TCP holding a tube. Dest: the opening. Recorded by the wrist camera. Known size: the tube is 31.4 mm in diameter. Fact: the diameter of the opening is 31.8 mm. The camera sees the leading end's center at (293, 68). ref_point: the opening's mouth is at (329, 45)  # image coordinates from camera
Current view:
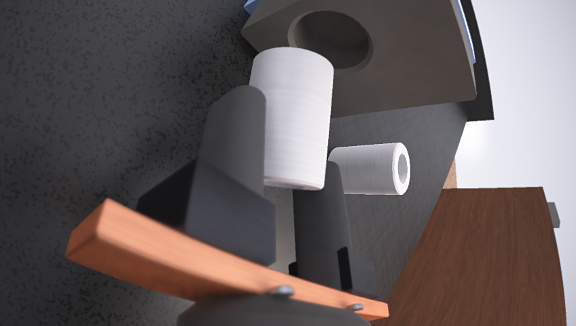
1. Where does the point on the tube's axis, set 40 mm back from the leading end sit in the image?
(280, 170)
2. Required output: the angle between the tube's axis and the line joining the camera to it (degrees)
62°
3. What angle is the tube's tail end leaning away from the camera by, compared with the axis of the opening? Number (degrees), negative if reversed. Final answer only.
13
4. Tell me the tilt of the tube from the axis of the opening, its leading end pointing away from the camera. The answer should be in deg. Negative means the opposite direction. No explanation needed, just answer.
-13
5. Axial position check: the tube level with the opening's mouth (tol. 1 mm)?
No
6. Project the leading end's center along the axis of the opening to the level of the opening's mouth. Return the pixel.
(303, 43)
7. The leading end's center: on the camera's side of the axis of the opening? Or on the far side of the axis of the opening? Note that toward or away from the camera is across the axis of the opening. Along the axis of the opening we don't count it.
Far side
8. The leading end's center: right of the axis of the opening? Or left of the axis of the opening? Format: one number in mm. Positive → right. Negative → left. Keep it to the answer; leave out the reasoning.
-10.3
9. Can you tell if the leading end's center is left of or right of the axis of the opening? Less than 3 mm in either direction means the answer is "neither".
Left
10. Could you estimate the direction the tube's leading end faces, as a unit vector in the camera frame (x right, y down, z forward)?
[0.12, -0.98, 0.16]
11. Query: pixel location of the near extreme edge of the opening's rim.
(341, 17)
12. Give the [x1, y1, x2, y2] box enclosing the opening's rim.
[292, 13, 368, 71]
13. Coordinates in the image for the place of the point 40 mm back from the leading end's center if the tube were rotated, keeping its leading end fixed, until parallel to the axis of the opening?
(257, 157)
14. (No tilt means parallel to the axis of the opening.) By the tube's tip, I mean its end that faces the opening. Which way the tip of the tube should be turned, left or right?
It should be turned to the right.
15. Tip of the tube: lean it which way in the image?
Right
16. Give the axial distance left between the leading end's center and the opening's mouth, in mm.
15.0 mm
